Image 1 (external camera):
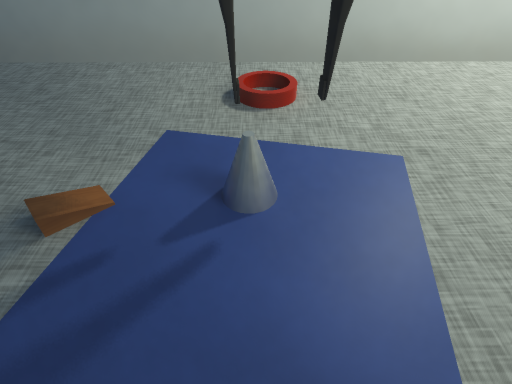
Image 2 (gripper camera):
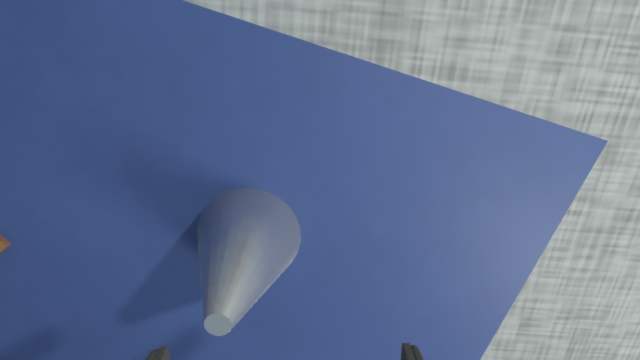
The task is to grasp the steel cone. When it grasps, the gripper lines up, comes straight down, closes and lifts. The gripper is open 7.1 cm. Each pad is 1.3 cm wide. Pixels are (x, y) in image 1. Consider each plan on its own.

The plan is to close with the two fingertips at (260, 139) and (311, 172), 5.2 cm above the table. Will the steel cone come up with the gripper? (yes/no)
no

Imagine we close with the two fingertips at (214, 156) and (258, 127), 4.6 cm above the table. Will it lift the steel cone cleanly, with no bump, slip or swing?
No
